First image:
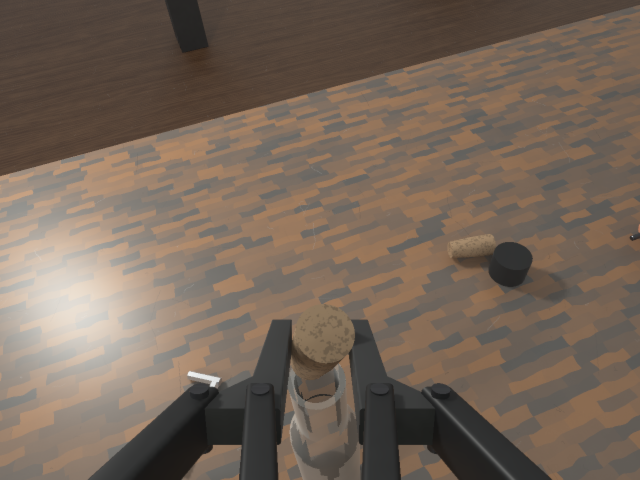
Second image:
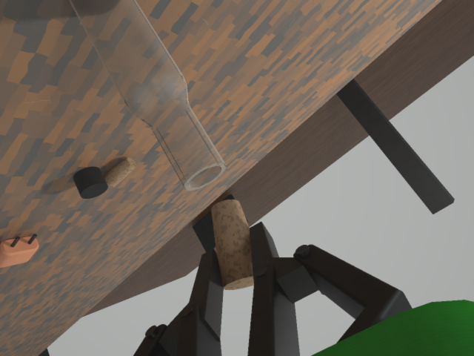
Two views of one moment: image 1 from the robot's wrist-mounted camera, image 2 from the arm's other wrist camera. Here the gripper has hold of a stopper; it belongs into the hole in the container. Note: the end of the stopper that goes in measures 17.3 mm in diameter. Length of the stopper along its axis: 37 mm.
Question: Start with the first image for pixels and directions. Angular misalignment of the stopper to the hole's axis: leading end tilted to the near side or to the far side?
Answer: Far side
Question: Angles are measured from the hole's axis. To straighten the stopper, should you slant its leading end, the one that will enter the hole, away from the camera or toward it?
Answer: toward
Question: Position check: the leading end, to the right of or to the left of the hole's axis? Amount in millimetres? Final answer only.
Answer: Left, 1 mm
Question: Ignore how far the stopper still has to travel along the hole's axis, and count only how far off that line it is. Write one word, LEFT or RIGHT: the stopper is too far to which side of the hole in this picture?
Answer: LEFT
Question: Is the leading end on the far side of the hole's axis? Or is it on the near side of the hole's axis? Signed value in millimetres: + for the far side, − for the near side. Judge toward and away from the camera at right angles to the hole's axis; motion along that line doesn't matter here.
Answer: 0
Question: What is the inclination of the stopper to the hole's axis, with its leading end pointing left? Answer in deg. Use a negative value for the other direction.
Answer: +10
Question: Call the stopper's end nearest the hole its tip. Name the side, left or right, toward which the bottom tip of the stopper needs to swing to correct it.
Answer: right
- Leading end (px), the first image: [309, 361]
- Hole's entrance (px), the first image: [316, 380]
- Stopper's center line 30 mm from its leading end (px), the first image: [321, 338]
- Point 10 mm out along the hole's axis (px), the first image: [314, 369]
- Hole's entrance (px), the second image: [205, 177]
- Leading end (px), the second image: [225, 206]
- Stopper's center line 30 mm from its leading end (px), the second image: [240, 267]
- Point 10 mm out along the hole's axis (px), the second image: [215, 193]
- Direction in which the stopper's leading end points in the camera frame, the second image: [-0.24, -0.84, 0.48]
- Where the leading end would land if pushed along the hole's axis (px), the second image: [207, 175]
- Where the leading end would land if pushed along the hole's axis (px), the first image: [313, 382]
